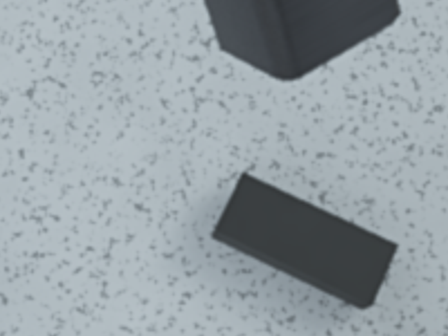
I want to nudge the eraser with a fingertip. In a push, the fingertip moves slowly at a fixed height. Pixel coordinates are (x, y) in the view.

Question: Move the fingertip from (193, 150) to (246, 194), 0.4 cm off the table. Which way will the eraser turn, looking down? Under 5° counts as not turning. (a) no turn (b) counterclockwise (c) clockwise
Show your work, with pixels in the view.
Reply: In the view, it goes mostly right.
The center of mass is at (302, 241).
The push's line passes through the center of mass.
Pushing right, through the center of mass, slides it with almost no turn.
Answer: a
